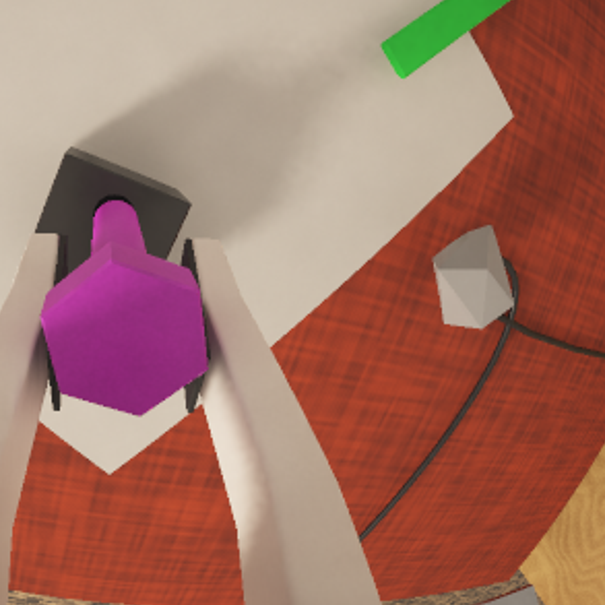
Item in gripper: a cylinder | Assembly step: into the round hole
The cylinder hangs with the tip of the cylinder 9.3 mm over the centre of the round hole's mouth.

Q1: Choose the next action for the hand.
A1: It's lined up and straight, so guide it straight in.
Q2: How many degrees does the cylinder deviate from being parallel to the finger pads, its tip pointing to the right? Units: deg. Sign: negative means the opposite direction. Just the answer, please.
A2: 0
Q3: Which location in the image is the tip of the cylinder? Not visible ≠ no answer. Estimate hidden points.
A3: (115, 221)
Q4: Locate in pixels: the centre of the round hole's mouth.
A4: (114, 215)
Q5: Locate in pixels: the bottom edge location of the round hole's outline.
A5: (114, 235)
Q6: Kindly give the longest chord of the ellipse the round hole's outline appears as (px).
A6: 42 px
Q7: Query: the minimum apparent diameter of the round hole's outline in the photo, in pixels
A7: 41 px
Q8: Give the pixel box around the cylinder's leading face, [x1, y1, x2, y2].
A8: [96, 201, 135, 239]
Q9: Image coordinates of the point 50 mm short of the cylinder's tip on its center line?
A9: (120, 272)
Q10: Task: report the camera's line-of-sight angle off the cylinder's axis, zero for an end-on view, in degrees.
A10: 14°
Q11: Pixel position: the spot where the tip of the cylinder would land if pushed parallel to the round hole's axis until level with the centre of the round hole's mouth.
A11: (114, 215)
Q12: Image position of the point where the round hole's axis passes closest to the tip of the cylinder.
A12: (115, 221)
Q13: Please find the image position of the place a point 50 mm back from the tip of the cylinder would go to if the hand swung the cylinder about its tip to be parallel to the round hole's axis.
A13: (122, 268)
